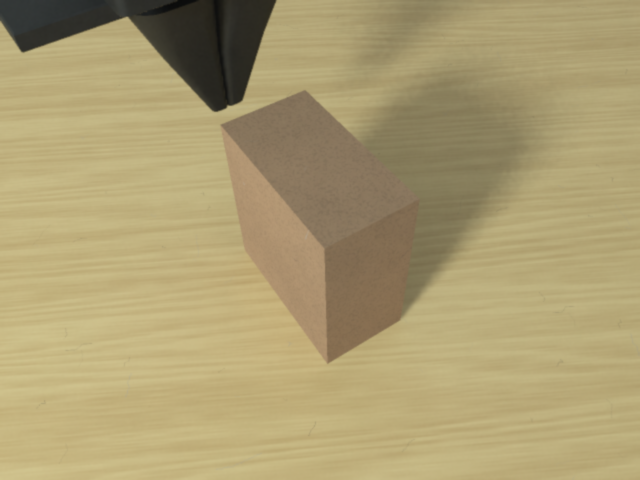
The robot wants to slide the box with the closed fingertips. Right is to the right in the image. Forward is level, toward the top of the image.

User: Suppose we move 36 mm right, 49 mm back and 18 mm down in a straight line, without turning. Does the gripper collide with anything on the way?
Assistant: Yes
